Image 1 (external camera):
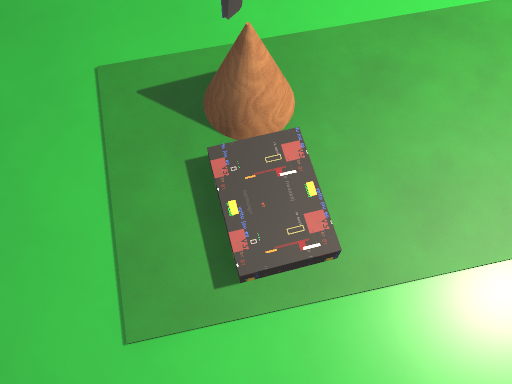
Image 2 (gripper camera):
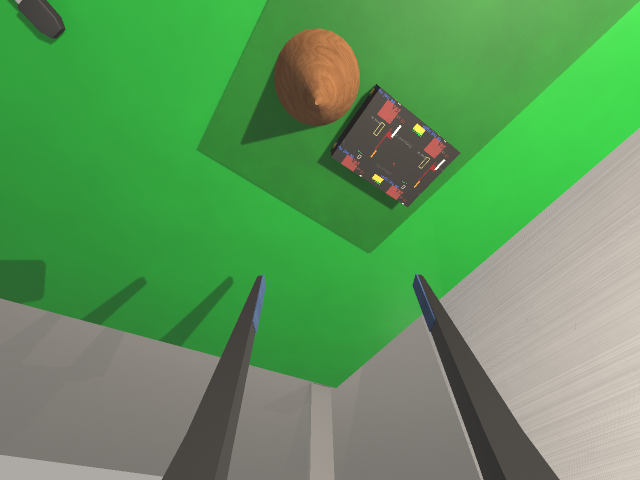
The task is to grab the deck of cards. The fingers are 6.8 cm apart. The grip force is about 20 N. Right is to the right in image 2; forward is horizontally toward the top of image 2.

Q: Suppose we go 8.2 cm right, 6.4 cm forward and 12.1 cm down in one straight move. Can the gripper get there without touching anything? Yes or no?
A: Yes
